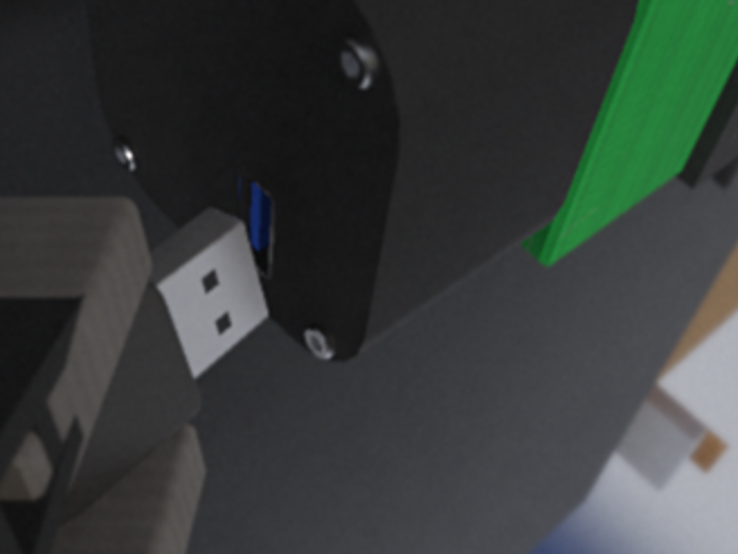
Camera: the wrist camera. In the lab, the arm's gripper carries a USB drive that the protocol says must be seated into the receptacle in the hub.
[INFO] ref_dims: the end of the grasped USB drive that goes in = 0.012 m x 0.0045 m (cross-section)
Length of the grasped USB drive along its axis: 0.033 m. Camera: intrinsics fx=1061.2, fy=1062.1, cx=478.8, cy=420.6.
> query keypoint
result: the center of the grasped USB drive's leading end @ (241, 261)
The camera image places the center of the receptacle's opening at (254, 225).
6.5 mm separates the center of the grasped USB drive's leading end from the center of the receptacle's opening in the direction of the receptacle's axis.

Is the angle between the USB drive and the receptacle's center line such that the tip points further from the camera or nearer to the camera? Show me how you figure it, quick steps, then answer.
If it were straight, the USB drive would be seen about 66° from end-on
It's seen about 62° from end-on
Its tail end leans 66 - 62 = 4° nearer to the camera, so its tip points further from the camera
Answer: Further
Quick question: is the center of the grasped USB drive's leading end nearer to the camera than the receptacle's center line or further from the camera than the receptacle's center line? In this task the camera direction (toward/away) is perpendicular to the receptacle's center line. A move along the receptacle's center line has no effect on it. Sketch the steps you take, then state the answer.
Tip at (241, 261), receptacle at (254, 225)
Gap along the axis ≈ 6.5 mm
Pushed straight in, it lands at (291, 232)
Its miss has a component of 28.2 px nearer to the camera
Scale that way ≈ 4.35 px/mm
Offset = 28.2 / 4.35 = 6.5 mm
Answer: Nearer
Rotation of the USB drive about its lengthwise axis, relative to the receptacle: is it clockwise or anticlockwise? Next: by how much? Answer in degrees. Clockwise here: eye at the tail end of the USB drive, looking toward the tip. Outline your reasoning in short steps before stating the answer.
Across its tip, its midline runs from (227, 212) to (254, 307)
Matched to the receptacle, that would run from (241, 220) to (240, 299)
So it's rolled about 18° anticlockwise
Answer: Anticlockwise, 18 degrees
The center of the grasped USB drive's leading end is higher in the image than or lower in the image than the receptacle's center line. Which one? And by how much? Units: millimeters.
Lower, 2.4 mm
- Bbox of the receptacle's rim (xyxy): [239, 169, 272, 277]
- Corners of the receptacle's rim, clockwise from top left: (240, 169), (272, 199), (268, 277), (239, 249)
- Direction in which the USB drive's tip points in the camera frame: [0.57, -0.63, 0.53]
